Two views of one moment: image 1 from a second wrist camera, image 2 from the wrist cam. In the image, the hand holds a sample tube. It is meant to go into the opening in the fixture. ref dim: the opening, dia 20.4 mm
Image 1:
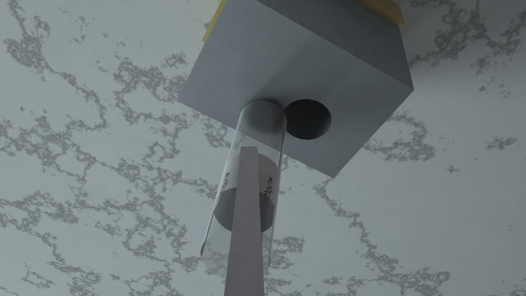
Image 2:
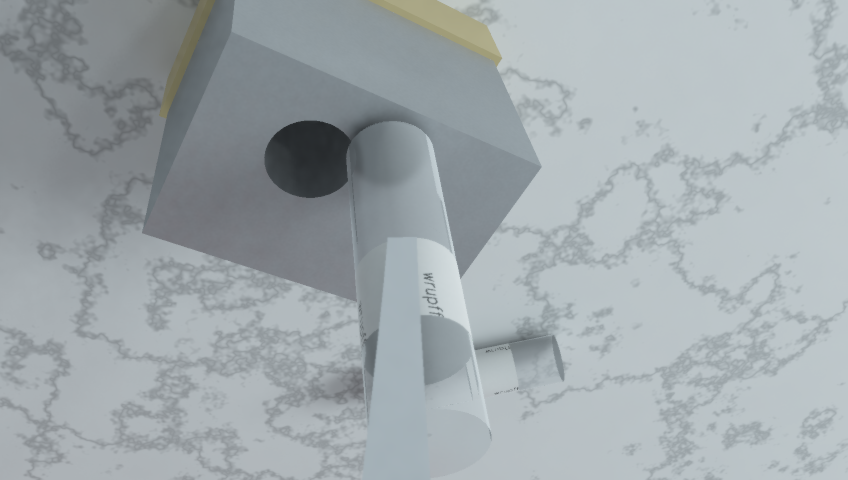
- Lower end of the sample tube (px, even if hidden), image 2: (389, 154)
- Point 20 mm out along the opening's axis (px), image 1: (303, 150)
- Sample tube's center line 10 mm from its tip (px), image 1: (260, 133)
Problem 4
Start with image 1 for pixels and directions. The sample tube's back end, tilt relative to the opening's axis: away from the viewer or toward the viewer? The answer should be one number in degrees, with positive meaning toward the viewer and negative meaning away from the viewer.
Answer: 6
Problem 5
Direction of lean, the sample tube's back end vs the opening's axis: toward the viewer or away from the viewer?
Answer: Toward
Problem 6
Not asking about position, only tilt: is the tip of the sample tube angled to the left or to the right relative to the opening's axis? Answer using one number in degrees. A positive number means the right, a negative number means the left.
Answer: -1
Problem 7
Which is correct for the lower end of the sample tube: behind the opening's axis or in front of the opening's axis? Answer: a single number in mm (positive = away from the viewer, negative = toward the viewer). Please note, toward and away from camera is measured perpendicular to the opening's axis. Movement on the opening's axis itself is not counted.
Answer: 2.7
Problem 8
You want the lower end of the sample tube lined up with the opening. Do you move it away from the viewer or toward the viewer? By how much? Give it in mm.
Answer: 2.7 mm toward
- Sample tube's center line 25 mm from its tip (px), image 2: (400, 230)
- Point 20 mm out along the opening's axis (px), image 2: (313, 212)
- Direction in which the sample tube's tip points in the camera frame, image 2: [-0.11, -0.69, 0.72]
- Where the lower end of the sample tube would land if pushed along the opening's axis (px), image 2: (389, 152)
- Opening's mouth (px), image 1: (306, 120)
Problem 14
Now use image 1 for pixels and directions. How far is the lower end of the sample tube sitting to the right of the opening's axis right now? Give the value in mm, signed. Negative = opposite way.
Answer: -17.5
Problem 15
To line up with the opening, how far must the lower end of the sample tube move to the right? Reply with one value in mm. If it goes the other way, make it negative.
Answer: 17.5
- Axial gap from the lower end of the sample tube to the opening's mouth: 1.0 mm
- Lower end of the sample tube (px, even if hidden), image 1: (263, 120)
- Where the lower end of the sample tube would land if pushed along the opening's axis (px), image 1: (263, 119)
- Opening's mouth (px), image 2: (310, 160)
